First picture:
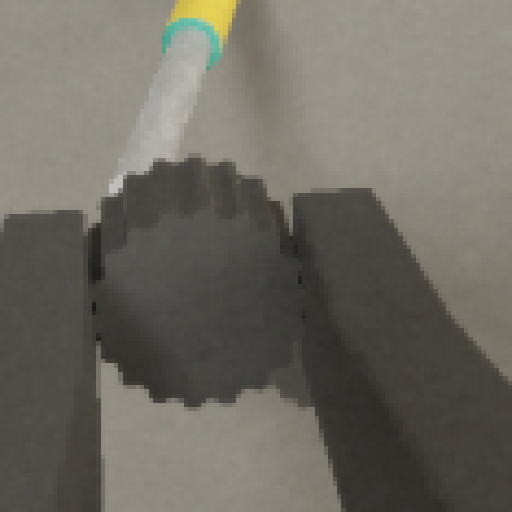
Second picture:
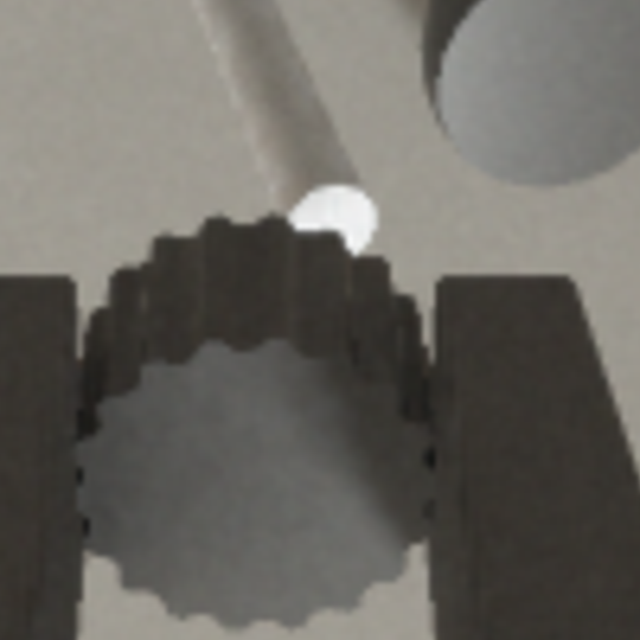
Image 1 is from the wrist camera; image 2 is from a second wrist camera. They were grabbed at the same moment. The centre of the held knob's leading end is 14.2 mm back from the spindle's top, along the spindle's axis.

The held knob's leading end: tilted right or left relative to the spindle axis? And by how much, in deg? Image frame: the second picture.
11° right
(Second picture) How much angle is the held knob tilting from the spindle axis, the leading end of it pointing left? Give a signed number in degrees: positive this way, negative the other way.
-11
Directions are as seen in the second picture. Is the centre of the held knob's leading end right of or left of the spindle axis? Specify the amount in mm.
8 mm left
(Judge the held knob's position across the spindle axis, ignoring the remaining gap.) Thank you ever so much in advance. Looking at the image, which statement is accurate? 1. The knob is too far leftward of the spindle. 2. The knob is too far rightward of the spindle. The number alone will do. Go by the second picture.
1
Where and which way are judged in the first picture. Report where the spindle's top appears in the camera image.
(134, 196)
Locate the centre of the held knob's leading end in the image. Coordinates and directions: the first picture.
(188, 250)
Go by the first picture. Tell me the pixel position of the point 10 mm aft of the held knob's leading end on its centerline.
(196, 294)
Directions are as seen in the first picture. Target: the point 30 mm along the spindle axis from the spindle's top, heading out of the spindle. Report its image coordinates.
(85, 324)
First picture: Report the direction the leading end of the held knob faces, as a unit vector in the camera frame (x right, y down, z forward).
[0.00, -0.28, 0.96]
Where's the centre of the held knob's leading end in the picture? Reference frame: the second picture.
(255, 359)
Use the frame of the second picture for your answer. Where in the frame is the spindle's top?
(331, 224)
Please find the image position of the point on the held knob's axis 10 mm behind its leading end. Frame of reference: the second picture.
(255, 455)
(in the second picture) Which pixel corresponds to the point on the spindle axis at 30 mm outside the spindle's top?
(446, 489)
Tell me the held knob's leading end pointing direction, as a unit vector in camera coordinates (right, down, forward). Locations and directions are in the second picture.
[0.00, -0.57, 0.82]
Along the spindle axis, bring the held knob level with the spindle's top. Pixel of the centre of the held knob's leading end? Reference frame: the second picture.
(213, 242)
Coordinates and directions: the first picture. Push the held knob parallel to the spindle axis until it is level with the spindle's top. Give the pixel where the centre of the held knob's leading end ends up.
(204, 194)
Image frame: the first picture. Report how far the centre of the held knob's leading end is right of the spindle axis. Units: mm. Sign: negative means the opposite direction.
8
